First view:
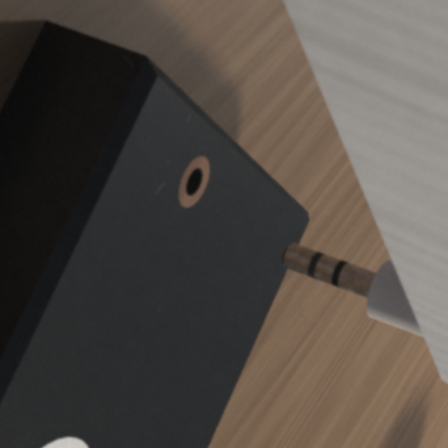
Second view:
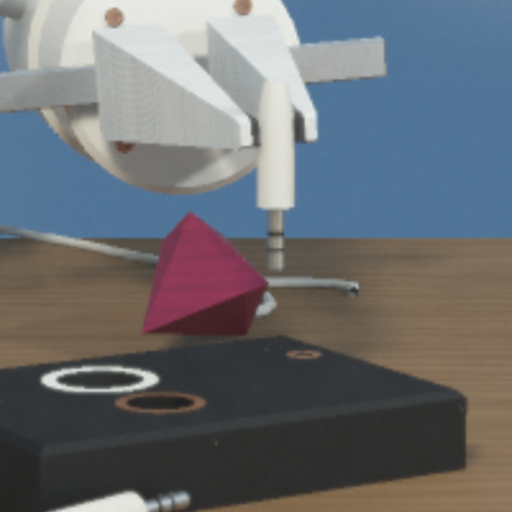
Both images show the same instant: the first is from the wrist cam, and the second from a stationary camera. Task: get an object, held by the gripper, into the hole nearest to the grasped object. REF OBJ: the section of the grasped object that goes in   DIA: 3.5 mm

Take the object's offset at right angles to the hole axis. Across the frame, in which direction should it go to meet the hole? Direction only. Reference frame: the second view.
right

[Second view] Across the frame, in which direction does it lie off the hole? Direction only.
left

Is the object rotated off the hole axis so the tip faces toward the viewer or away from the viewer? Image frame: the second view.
toward

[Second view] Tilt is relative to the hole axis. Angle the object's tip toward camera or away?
away

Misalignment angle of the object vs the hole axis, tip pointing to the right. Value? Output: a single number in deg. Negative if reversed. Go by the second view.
0
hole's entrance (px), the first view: (194, 181)
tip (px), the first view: (286, 254)
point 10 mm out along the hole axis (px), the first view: (256, 205)
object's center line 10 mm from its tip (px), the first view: (353, 278)
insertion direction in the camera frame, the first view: [-0.91, -0.34, 0.23]
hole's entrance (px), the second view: (303, 354)
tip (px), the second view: (275, 271)
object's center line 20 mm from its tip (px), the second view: (275, 178)
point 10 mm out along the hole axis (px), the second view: (303, 309)
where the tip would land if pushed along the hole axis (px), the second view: (275, 354)
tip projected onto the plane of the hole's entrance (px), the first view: (169, 208)
